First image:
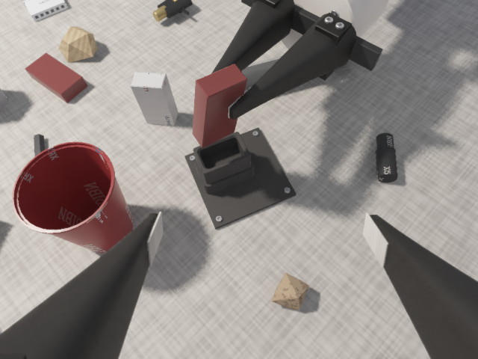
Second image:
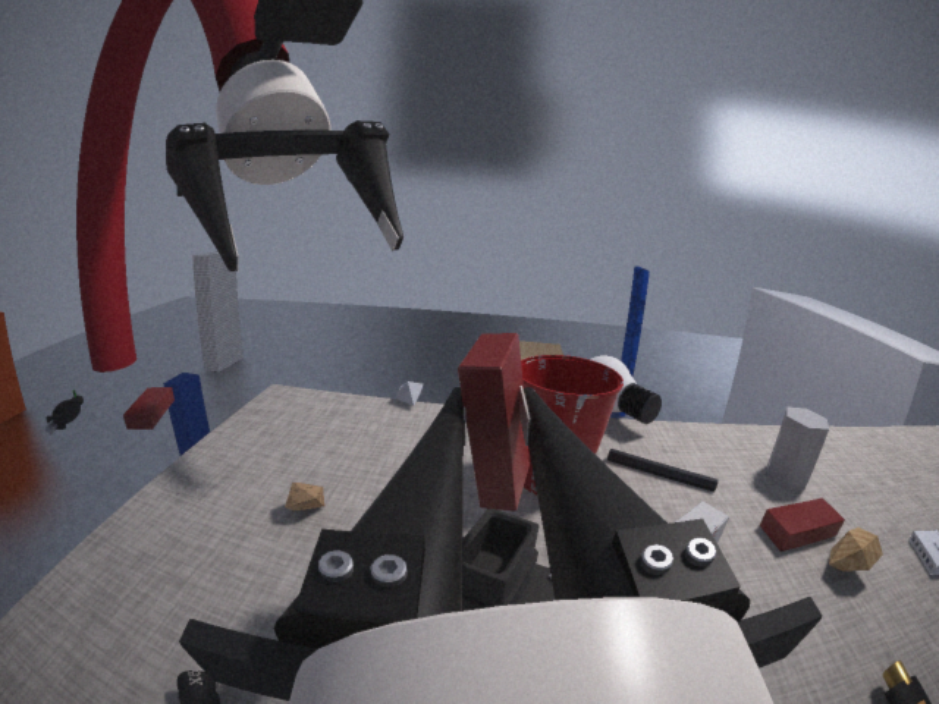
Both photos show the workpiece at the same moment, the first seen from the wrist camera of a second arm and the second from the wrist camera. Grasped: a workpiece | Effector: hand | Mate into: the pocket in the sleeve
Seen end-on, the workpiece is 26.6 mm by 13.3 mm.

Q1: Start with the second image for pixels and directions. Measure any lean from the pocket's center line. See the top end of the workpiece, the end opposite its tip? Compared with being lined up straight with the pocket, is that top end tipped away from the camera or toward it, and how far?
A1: Toward the camera, 6 degrees.
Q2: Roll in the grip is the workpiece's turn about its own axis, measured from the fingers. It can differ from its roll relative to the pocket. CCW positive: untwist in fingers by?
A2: +17°
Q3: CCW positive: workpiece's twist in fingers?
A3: -17°
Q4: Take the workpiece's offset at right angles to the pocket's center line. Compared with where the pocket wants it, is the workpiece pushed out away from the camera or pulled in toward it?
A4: Pushed out
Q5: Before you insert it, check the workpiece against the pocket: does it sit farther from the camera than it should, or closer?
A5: Farther
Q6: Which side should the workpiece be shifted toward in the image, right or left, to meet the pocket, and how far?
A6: Left, 1.2 mm
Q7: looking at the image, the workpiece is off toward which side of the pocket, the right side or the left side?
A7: the right side
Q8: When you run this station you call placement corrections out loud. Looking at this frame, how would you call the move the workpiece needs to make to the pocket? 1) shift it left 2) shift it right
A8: 1
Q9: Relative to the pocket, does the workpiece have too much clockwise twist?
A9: No.
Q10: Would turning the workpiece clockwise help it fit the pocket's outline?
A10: Yes.
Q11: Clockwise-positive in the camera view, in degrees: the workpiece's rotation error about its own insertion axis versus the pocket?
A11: -11°
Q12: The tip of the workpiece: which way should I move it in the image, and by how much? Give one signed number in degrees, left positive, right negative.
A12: 10°
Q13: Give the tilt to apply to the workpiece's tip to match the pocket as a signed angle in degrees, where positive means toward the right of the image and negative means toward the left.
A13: -10°
